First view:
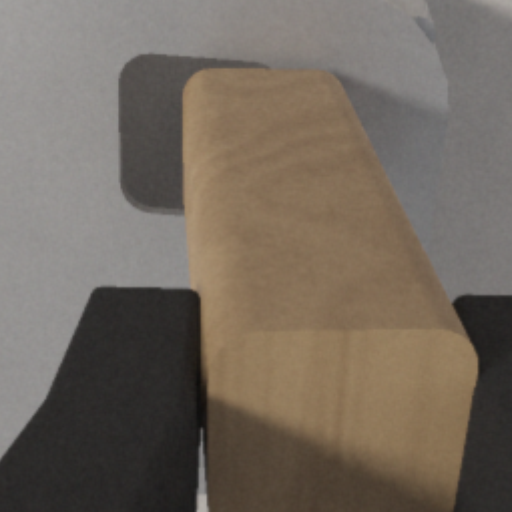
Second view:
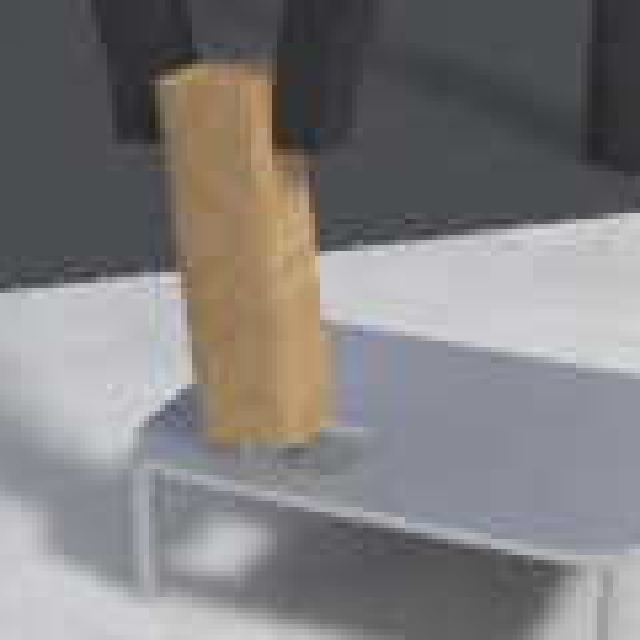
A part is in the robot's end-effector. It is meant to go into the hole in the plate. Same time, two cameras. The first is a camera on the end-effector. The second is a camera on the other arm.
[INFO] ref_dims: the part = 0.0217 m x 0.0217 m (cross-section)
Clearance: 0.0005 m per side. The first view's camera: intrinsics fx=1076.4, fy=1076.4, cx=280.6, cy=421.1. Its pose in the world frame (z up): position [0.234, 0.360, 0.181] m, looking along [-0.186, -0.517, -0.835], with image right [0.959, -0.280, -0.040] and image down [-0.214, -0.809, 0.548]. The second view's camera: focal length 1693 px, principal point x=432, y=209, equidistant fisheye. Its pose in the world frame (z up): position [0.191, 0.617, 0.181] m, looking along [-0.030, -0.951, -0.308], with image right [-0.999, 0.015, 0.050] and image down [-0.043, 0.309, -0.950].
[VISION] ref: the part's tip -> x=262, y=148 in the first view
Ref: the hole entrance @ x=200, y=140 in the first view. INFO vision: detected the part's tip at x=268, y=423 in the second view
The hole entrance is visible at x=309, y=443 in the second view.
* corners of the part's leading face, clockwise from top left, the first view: x=182, y=67, x=346, y=69, x=335, y=222, x=183, y=223

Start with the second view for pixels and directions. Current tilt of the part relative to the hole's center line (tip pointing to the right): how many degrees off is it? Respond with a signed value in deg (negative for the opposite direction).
8

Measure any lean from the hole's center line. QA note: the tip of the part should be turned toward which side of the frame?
Left

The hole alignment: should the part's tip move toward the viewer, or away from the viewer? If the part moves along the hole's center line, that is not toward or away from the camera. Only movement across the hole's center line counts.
toward

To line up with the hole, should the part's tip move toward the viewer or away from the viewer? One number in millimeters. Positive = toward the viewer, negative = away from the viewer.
3

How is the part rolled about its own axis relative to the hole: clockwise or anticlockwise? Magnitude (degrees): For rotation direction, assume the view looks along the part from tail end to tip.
1° anticlockwise

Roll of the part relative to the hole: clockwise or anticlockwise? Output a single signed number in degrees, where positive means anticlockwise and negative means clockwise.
1
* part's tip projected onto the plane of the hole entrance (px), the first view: x=263, y=142
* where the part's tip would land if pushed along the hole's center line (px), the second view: x=267, y=435
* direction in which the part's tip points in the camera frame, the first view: [-0.10, -0.56, 0.82]
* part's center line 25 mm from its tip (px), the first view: x=281, y=222

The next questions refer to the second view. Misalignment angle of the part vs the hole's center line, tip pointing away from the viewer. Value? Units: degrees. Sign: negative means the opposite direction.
-3
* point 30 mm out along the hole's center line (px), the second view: x=313, y=301
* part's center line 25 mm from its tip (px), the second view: x=253, y=303
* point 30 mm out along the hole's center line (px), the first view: x=173, y=225
